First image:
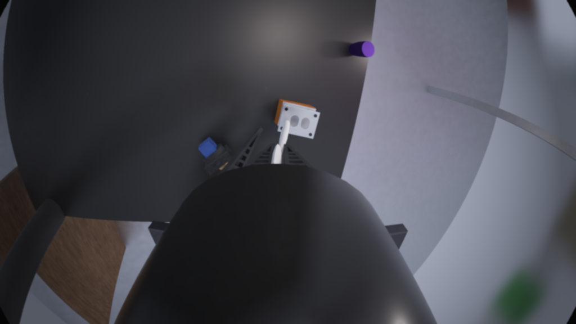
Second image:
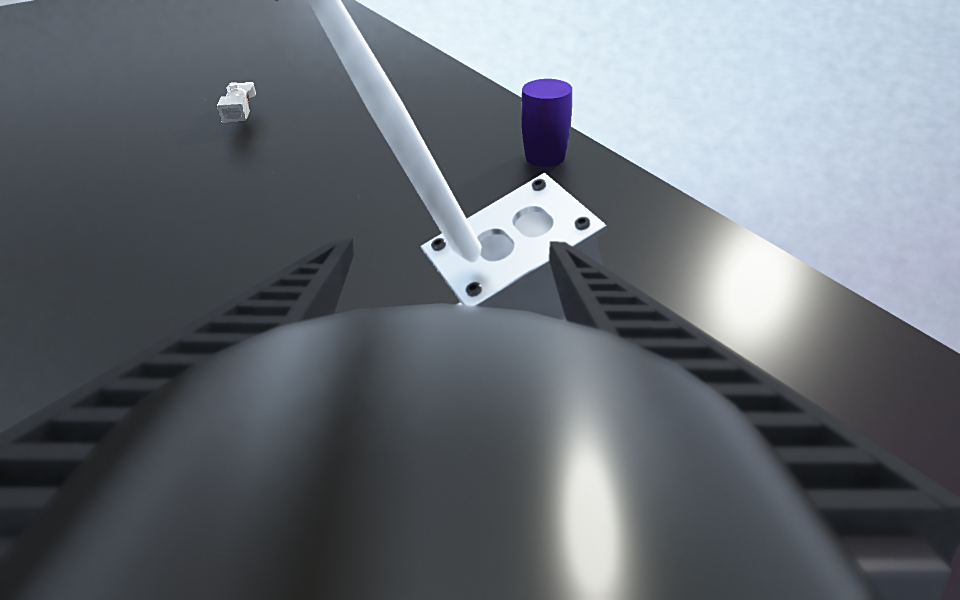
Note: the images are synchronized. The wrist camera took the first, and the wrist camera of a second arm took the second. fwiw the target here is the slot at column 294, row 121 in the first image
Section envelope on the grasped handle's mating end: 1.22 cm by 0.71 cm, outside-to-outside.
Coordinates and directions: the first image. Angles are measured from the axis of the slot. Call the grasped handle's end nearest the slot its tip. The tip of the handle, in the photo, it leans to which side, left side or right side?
right
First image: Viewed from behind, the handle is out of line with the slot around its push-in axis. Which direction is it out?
Counterclockwise
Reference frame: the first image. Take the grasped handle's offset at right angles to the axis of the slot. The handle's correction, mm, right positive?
11 mm
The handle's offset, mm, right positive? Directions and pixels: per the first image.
-11 mm
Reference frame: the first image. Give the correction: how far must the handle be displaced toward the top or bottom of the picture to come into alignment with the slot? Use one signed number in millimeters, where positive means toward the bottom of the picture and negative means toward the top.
-3 mm
